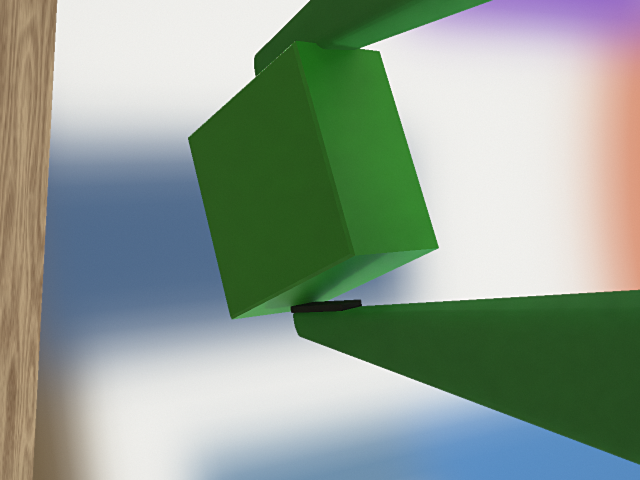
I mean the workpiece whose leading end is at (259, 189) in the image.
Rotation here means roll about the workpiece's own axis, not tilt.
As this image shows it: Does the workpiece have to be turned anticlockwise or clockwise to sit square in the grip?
clockwise

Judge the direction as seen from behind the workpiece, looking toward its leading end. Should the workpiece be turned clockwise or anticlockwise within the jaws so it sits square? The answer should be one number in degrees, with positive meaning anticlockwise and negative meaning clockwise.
14.4

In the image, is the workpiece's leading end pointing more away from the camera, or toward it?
toward
